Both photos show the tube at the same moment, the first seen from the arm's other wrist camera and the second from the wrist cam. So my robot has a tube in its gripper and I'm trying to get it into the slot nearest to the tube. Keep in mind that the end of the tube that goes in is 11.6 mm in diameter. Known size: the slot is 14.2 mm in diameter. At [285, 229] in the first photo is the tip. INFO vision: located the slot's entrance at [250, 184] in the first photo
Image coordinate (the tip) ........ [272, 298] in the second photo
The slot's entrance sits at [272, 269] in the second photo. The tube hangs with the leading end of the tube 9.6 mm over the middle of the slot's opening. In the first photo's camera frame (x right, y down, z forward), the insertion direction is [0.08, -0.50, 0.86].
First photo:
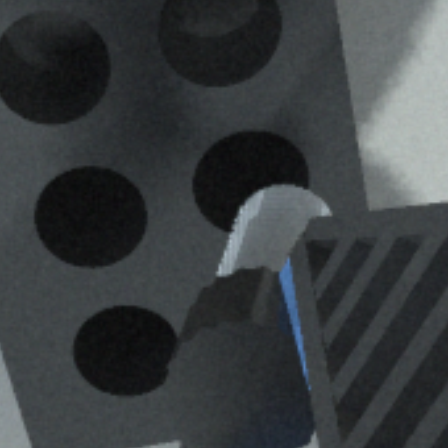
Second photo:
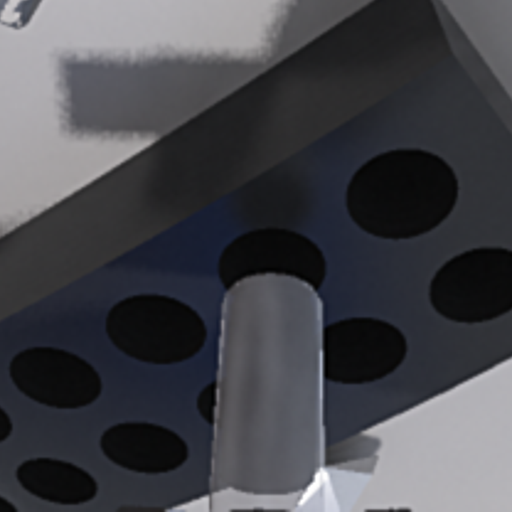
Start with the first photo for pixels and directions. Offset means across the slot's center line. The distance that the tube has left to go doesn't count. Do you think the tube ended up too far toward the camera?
No
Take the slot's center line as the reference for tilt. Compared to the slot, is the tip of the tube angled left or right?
Right.
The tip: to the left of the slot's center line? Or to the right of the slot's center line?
right
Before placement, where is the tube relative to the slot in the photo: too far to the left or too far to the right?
It's too far to the right.
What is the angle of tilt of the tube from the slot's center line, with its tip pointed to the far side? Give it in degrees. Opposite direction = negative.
8.5
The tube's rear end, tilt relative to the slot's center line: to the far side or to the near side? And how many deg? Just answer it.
near side, 8.5°
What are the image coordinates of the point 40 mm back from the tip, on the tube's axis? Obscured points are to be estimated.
[248, 380]
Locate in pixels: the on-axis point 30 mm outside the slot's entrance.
[274, 304]
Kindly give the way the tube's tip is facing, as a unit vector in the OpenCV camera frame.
[0.27, -0.40, 0.88]
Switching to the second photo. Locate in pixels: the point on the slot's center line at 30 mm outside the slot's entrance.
[271, 449]
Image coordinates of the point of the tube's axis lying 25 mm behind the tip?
[267, 488]
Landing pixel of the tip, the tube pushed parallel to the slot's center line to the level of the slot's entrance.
[272, 248]
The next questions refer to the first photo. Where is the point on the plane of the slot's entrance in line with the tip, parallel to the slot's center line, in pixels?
[277, 195]
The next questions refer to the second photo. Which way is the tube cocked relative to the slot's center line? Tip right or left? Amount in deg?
right, 1.0°
